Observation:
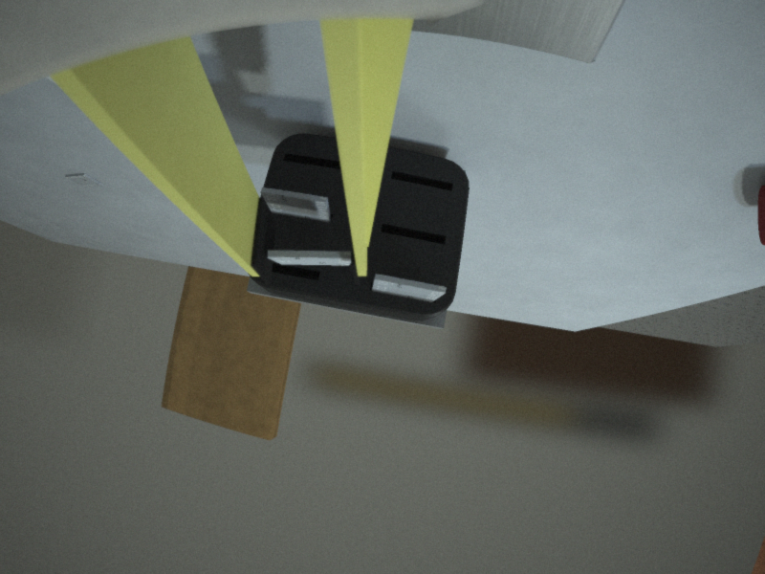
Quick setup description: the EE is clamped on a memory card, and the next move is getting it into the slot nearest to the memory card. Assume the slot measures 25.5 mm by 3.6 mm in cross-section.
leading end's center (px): (315, 262)
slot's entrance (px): (287, 270)
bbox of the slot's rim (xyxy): [254, 259, 320, 280]
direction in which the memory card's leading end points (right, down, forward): [-0.11, -0.01, 0.99]
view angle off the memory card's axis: 5 deg
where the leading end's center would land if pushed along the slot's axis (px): (317, 268)
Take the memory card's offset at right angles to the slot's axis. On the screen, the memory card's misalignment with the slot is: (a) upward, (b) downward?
(a) upward
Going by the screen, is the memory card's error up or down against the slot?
The error is up on the screen.
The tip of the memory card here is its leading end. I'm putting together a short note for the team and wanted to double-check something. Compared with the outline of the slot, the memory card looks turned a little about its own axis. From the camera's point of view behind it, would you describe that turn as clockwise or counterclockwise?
Counterclockwise
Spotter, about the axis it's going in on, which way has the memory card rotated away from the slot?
Counterclockwise
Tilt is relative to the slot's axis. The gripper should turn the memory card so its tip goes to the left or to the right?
So the tip goes to the right.
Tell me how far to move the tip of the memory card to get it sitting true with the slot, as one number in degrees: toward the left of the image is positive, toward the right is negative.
-3°
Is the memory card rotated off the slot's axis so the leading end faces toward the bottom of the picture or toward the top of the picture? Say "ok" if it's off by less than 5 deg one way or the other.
up
